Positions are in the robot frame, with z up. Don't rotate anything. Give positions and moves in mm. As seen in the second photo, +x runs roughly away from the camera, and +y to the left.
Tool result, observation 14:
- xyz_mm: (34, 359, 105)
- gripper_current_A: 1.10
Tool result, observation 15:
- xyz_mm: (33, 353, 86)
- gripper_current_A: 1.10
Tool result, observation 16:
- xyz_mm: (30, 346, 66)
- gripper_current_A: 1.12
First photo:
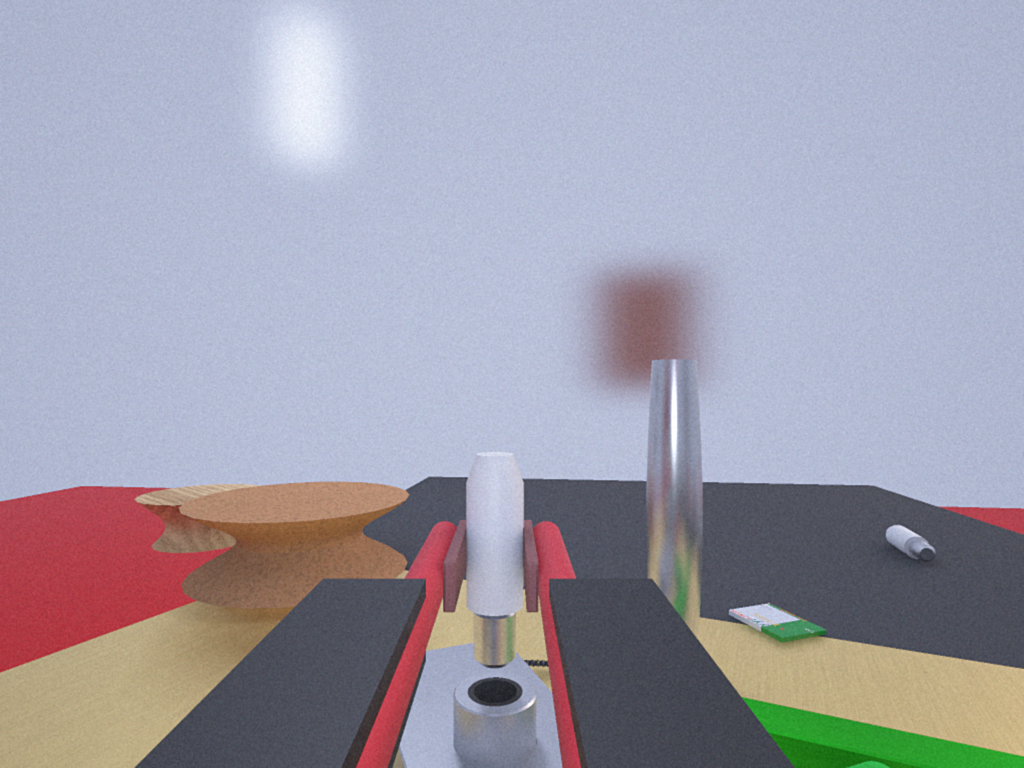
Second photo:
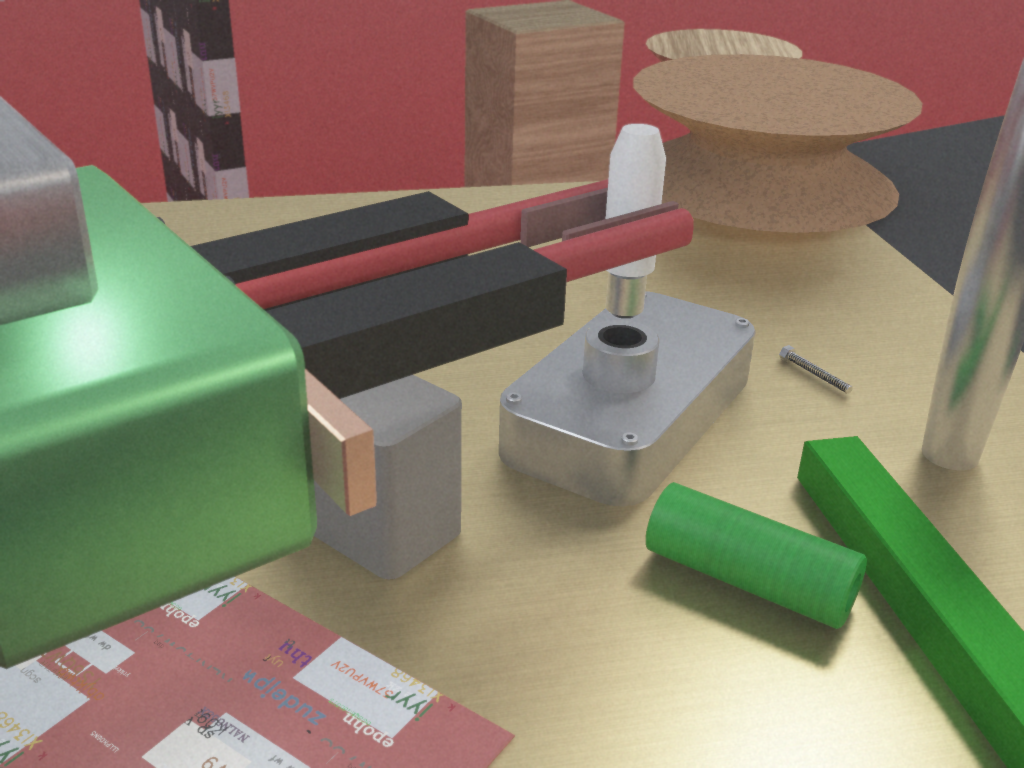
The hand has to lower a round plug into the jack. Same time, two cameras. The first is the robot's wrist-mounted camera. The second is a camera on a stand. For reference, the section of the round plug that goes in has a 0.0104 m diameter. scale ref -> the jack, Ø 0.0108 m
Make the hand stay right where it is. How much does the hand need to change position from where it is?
(0, 0, 0)
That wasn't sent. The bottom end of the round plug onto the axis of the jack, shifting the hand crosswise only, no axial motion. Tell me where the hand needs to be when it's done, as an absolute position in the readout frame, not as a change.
(30, 346, 66)
